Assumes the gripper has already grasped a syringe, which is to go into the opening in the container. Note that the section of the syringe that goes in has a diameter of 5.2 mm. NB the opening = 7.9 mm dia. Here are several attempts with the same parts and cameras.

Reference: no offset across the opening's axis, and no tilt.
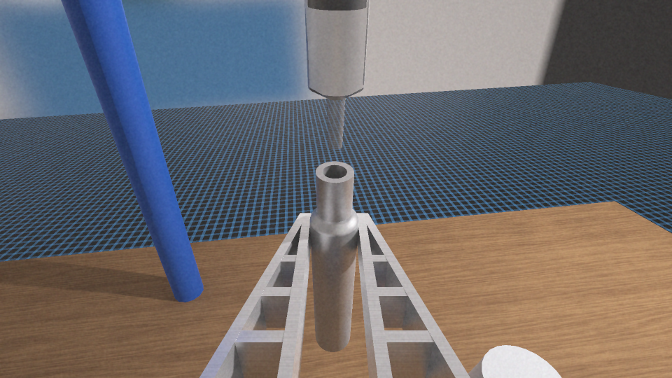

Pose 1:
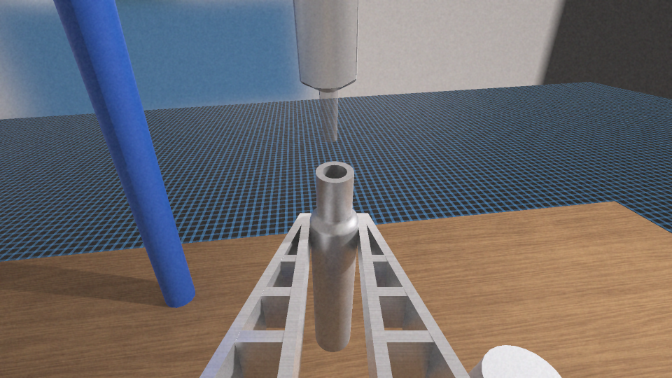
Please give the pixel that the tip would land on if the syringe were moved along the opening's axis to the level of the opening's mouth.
(329, 171)

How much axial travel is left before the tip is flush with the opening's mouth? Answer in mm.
11.5 mm

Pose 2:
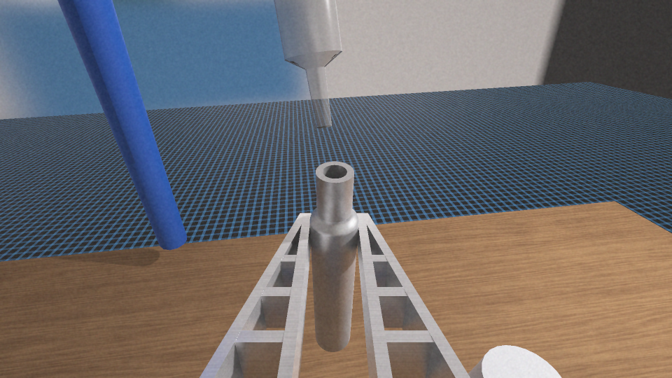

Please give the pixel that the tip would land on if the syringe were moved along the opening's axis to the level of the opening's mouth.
(324, 179)

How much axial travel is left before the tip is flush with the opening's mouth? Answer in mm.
17.6 mm

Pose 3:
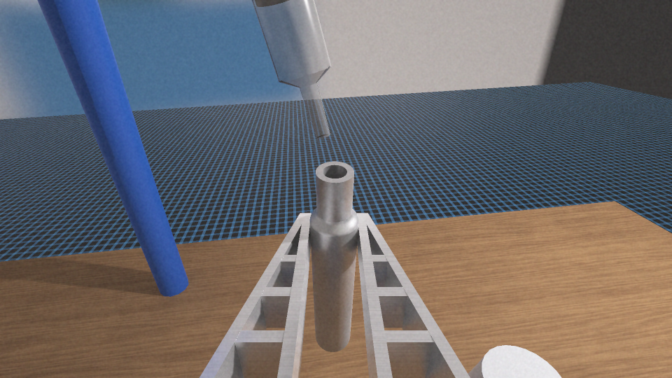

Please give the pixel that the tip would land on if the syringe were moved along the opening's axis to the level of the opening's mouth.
(323, 170)

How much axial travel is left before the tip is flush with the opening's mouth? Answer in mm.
12.1 mm

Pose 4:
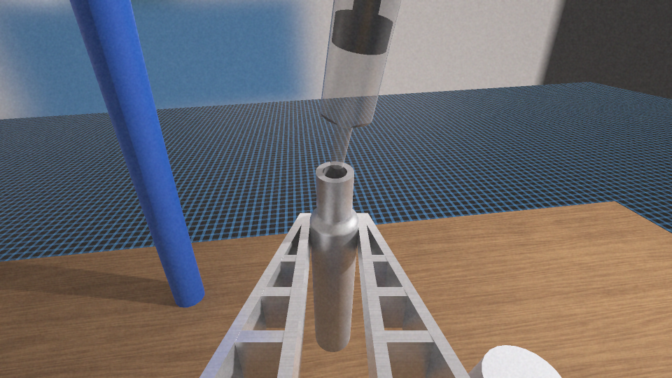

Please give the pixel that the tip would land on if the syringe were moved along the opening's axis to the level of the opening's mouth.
(336, 169)

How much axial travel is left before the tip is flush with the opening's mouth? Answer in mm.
1.7 mm

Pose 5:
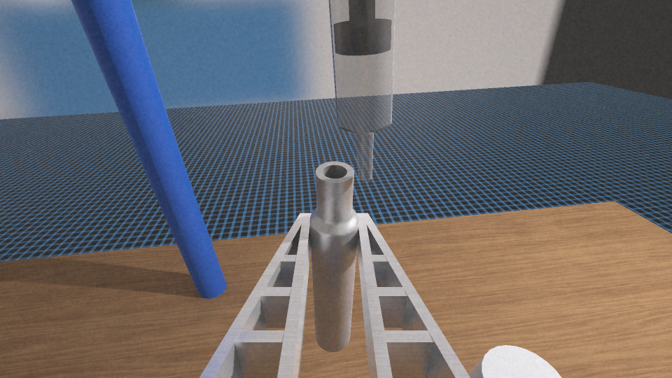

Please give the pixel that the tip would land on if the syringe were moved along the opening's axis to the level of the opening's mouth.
(365, 178)

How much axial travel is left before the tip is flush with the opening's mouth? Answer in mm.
0.4 mm
